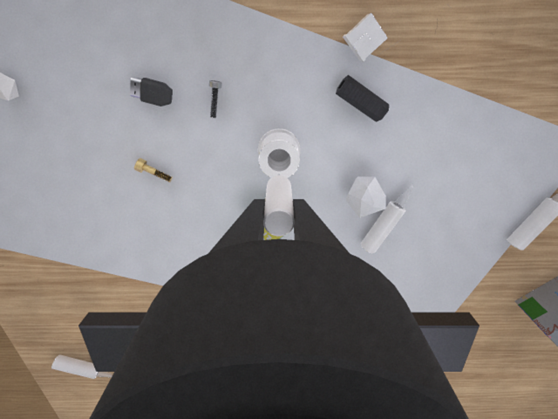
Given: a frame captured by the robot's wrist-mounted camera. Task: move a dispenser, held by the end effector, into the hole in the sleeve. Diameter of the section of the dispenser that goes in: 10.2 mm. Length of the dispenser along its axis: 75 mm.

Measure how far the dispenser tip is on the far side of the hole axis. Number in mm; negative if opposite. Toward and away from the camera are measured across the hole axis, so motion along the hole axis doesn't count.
+5
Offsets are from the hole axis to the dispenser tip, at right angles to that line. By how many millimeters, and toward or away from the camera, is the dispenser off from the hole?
5 mm away from the camera.
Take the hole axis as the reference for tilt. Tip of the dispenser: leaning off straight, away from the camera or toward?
Away
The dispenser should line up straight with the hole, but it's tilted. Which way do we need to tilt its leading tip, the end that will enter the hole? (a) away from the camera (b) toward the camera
b
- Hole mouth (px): [279, 160]
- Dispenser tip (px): [278, 175]
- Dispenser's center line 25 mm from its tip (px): [278, 187]
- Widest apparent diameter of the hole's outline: 23 px
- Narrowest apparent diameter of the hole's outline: 22 px
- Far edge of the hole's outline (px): [279, 171]
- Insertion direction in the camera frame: [0.00, -0.47, 0.88]
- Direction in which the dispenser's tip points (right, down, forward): [0.00, -0.43, 0.90]
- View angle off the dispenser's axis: 19°
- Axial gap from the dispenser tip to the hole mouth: 17 mm
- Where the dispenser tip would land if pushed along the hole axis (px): [278, 166]
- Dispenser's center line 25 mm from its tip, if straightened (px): [279, 189]
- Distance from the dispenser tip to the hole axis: 5 mm
